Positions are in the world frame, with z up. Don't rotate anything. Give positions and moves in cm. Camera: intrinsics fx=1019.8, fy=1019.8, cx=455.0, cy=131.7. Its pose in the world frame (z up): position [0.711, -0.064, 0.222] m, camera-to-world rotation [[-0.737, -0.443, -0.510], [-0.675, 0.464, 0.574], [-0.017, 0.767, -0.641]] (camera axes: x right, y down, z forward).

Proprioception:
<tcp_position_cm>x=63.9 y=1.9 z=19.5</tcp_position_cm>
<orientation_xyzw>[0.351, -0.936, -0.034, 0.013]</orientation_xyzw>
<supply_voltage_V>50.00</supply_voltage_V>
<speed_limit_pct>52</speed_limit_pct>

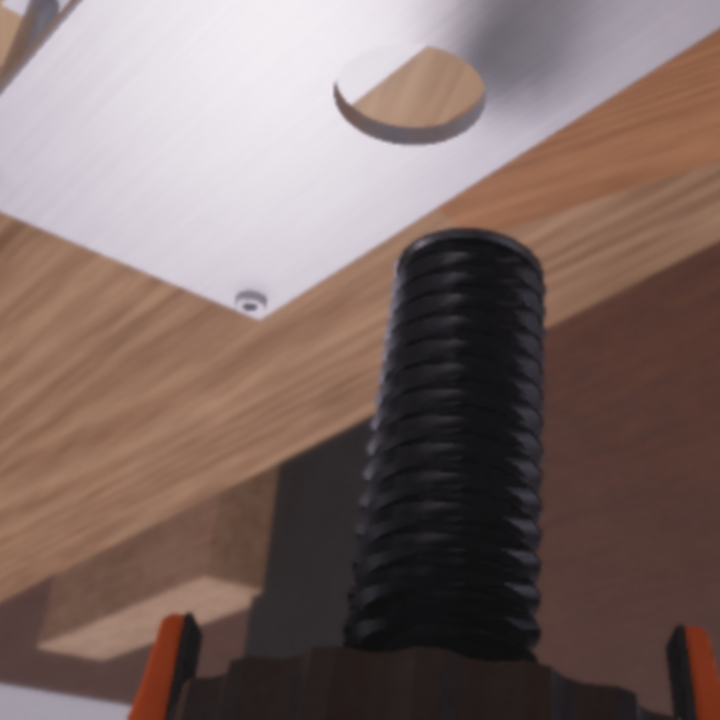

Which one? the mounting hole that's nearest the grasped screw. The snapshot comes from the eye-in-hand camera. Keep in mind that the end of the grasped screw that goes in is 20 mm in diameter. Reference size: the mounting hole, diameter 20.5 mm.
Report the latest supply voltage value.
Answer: 50.00 V

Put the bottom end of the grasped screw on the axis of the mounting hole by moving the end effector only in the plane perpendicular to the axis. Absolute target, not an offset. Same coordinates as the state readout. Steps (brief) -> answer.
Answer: Now at x=63.9 y=1.9 z=19.5
Move by x=1.4 y=-0.3 z=0.0
x: 63.9 + 1.4 = 65.3
y: 1.9 - 0.3 = 1.6
z: 19.5 + 0.0 = 19.5
Answer: x=65.3 y=1.6 z=19.5

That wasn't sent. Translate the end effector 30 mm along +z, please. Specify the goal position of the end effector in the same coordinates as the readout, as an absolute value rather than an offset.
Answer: x=63.9 y=1.9 z=22.5
